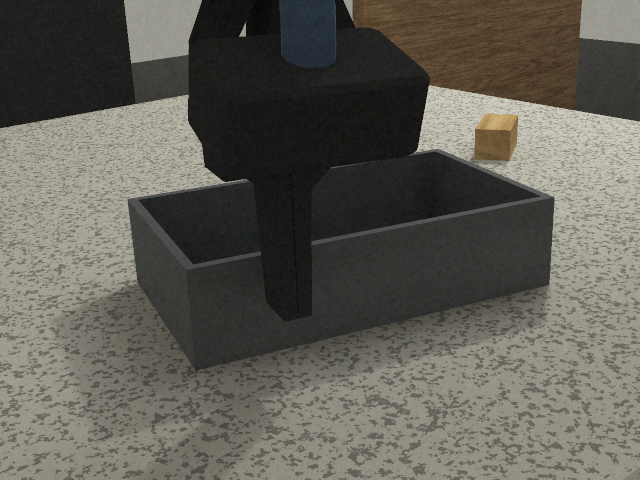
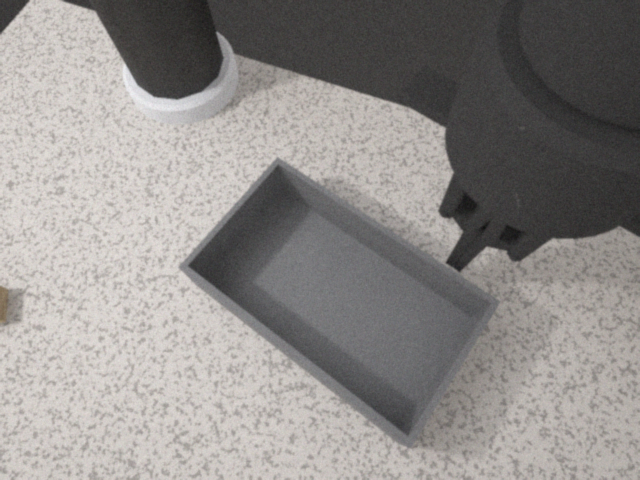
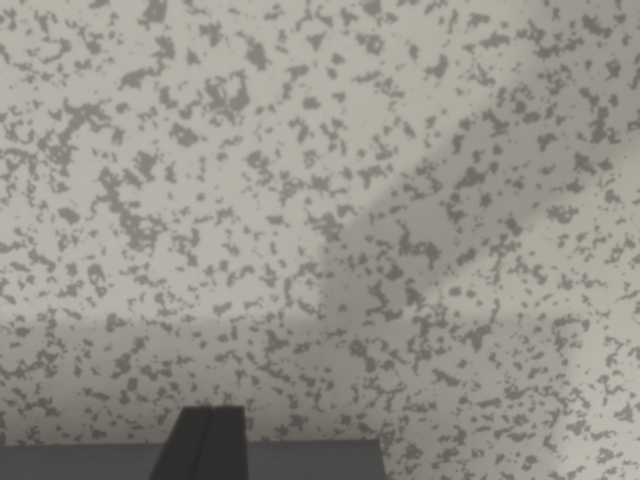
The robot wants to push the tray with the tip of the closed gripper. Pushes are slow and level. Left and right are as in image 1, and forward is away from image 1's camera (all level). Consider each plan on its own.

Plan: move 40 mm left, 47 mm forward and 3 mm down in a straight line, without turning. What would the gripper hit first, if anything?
The tray

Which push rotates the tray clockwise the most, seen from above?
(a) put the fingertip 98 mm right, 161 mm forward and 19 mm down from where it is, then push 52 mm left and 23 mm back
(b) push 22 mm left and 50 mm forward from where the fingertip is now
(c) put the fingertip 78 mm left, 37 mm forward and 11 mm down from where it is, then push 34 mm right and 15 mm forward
(b)

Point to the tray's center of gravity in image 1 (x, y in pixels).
(337, 254)
